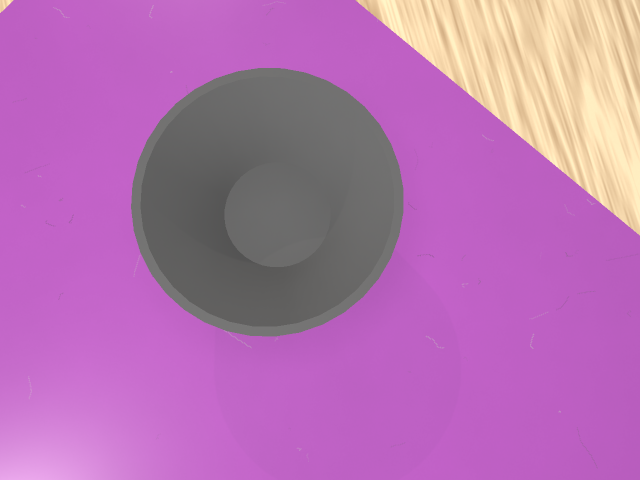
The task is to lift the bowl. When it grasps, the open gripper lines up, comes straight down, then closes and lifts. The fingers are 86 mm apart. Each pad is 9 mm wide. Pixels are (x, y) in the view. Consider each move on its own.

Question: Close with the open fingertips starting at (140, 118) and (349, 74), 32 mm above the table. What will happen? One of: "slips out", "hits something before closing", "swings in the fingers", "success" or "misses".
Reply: slips out

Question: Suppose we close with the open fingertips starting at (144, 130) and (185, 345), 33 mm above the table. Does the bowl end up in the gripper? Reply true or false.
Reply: false
